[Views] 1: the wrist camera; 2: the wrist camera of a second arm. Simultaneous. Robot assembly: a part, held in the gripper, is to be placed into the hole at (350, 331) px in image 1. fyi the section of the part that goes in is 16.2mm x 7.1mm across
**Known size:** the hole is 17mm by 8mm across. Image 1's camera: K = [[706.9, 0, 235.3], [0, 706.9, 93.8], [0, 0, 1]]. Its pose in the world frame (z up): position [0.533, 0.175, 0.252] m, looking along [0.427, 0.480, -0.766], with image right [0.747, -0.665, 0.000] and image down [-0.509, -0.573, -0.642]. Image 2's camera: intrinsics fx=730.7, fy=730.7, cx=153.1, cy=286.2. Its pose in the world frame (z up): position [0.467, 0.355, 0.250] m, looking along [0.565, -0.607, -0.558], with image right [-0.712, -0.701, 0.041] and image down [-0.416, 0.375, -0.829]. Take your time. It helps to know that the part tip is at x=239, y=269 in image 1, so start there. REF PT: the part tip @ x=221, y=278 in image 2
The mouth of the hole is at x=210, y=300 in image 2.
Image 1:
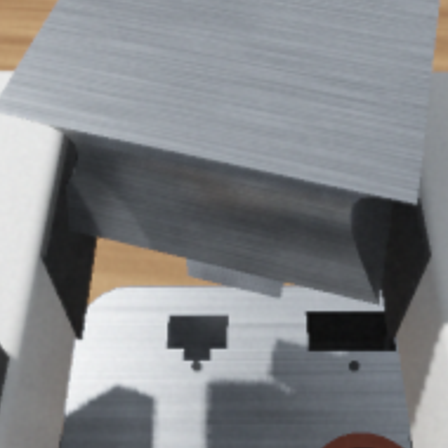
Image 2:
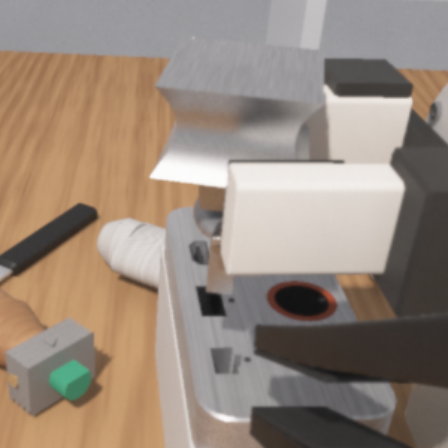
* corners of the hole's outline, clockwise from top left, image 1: x=305, y=311, x=390, y=311, x=396, y=351, x=308, y=351
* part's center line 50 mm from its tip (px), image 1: x=240, y=79
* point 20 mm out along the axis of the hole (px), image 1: x=364, y=287
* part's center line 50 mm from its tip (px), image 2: x=241, y=105
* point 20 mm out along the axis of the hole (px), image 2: x=216, y=247
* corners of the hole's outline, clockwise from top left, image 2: x=195, y=286, x=219, y=286, x=226, y=316, x=201, y=316
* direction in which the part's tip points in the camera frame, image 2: [-0.04, 0.83, 0.56]
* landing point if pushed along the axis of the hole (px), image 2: x=214, y=343
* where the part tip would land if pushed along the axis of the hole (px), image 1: x=238, y=322

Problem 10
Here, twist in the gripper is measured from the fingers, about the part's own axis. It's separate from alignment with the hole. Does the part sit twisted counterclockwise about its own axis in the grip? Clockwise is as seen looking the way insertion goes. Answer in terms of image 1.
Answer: no

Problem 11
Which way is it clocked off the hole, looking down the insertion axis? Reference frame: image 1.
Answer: Clockwise

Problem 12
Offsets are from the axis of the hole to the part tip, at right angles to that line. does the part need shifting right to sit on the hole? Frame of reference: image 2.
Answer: no
